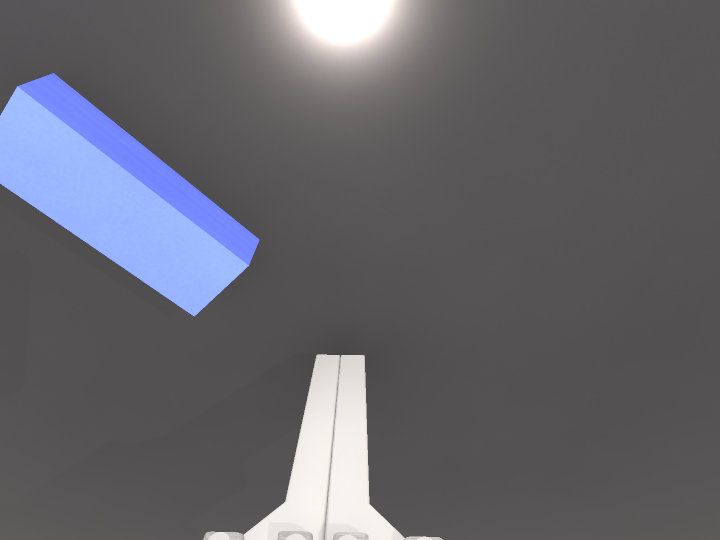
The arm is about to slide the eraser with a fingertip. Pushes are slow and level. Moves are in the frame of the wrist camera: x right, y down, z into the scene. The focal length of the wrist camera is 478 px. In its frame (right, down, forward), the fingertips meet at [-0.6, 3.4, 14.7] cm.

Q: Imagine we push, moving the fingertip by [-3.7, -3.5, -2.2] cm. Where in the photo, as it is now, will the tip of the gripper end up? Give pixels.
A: [198, 266]

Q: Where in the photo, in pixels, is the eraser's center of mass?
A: [130, 205]

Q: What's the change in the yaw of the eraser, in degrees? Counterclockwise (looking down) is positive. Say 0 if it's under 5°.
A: 0

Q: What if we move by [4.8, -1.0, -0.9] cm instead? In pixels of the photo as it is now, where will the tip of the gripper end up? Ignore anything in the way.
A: [505, 353]
